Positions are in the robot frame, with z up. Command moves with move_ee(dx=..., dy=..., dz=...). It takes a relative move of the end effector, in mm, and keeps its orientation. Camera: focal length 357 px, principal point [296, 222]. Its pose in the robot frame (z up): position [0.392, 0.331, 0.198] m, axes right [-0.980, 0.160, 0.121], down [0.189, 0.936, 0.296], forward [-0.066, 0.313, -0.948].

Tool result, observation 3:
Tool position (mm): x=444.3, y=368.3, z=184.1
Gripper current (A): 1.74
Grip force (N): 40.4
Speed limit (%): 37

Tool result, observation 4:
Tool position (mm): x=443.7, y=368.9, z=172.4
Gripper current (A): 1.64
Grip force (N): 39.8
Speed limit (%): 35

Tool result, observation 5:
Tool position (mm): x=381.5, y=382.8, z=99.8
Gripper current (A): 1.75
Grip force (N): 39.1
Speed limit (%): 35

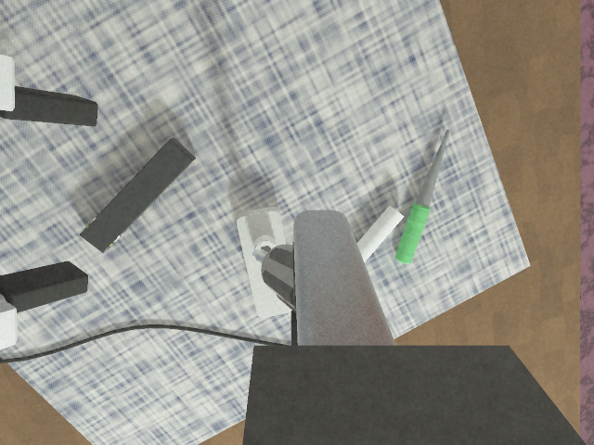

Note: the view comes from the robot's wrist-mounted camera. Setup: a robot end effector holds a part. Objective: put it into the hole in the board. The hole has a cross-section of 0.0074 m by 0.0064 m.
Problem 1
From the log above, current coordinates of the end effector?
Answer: x=381.5, y=382.8, z=99.8
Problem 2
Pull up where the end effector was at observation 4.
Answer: x=443.7, y=368.9, z=172.4
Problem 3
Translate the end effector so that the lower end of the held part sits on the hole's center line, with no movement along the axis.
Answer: move_ee(dx=-4.3, dy=0.4, dz=0.0)
